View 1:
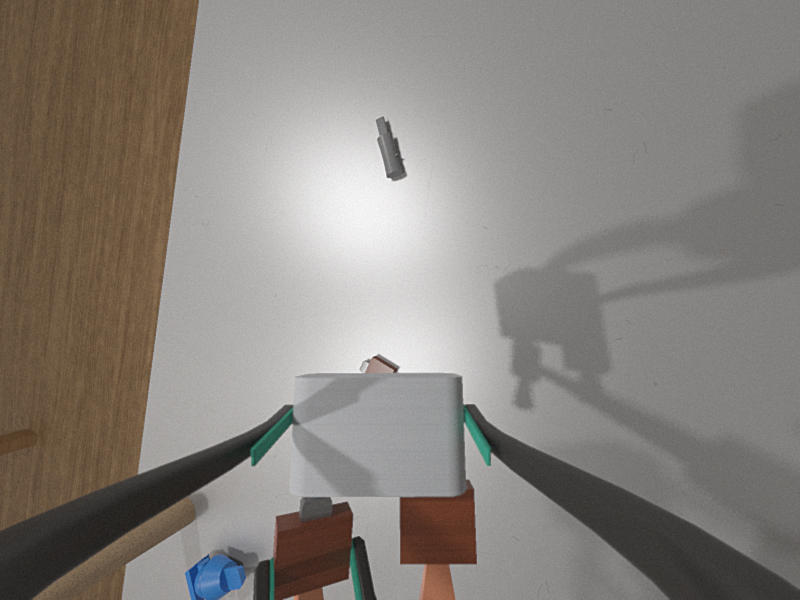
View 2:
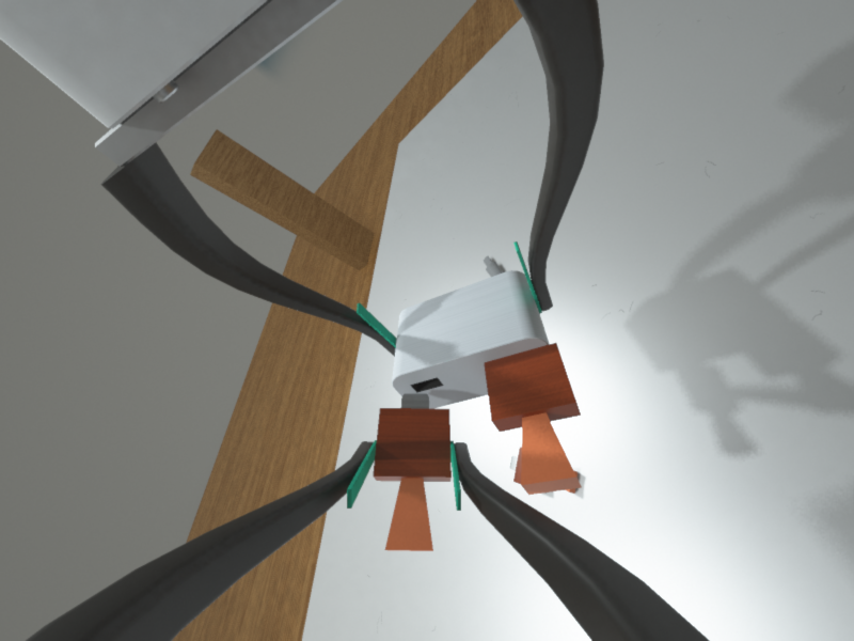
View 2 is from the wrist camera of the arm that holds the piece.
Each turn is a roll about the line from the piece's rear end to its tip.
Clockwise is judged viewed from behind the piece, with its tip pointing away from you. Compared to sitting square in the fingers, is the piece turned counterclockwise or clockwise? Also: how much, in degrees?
0°

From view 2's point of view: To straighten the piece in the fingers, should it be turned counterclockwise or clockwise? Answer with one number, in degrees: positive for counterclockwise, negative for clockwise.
0
